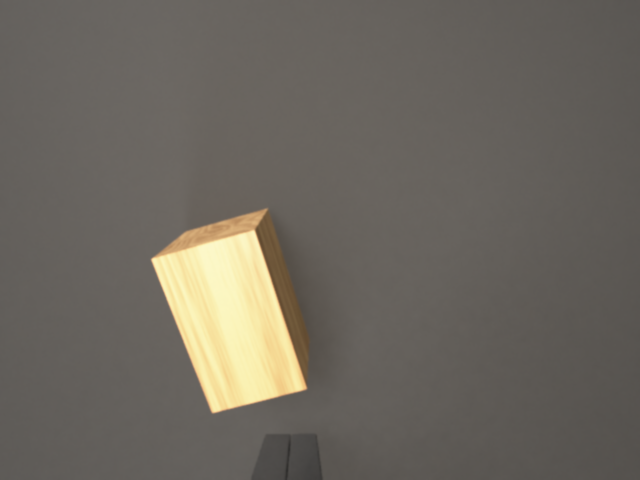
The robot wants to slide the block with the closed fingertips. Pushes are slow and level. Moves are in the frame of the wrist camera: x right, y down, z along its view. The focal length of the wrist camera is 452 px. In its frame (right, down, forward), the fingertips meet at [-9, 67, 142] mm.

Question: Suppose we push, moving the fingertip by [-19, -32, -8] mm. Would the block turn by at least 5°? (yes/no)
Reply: yes

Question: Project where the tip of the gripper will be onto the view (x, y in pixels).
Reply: [223, 357]

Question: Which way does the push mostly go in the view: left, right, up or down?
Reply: up

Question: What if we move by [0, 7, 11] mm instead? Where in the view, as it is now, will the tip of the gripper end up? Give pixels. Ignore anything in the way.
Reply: [293, 460]
